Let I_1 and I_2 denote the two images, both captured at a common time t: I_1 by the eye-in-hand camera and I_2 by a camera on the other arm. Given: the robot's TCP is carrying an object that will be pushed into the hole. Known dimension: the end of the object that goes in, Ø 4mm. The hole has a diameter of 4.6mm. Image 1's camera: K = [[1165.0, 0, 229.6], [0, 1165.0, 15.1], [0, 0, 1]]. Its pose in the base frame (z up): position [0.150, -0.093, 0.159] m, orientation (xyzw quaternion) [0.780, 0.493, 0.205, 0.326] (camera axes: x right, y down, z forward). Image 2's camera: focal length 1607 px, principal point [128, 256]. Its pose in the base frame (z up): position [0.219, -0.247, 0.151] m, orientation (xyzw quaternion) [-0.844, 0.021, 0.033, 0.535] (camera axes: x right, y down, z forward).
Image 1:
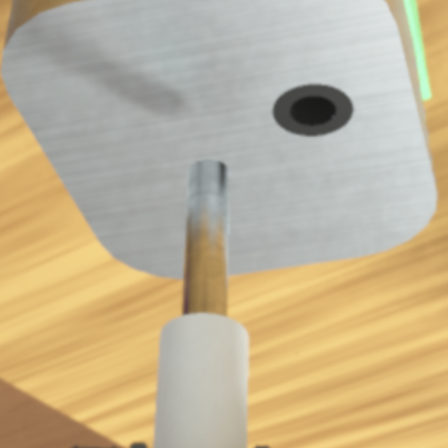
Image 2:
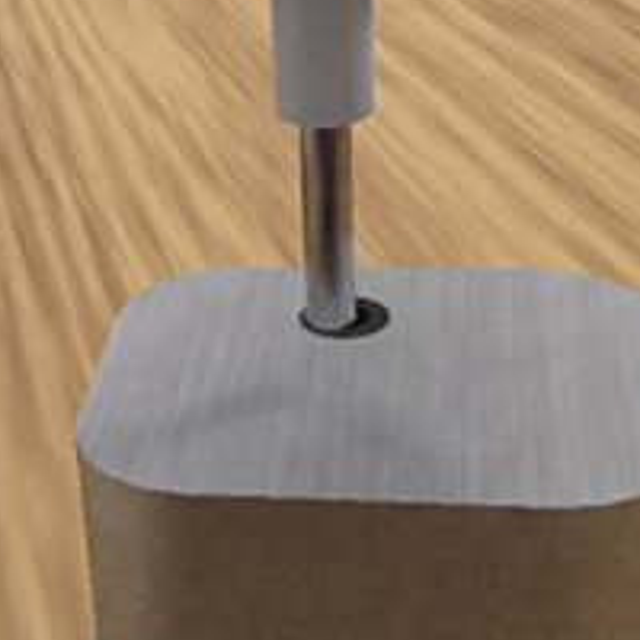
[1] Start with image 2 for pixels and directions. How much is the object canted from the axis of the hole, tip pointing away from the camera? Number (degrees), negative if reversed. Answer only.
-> 0.6

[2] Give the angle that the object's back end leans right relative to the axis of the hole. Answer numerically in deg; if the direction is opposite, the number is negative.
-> -0.1

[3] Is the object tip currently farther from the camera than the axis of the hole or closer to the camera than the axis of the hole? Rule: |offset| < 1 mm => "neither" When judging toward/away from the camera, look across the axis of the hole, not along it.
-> Closer

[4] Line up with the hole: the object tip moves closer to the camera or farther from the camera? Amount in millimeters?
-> 10.3 mm farther
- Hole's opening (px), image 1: [312, 110]
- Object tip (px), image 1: [209, 167]
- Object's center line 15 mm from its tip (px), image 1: [204, 305]
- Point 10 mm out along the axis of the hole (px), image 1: [318, 194]
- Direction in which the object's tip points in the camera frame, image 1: [0.01, -0.71, 0.70]
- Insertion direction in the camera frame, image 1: [0.00, -0.71, 0.70]
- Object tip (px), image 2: [330, 320]
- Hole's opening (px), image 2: [344, 317]
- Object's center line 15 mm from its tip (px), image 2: [325, 146]
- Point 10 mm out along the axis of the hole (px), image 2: [342, 211]
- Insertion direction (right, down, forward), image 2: [0.08, 0.90, 0.42]
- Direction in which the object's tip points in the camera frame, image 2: [0.08, 0.90, 0.43]
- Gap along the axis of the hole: 5.1 mm
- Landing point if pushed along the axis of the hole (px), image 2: [332, 376]
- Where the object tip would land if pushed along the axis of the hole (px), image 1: [209, 125]

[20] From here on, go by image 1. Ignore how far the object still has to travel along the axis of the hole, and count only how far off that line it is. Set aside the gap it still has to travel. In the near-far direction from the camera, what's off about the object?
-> It's too far from the camera.

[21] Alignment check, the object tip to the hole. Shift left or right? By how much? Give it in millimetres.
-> 10.2 mm right

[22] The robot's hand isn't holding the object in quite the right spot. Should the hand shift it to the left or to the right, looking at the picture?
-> It should shift it to the right.
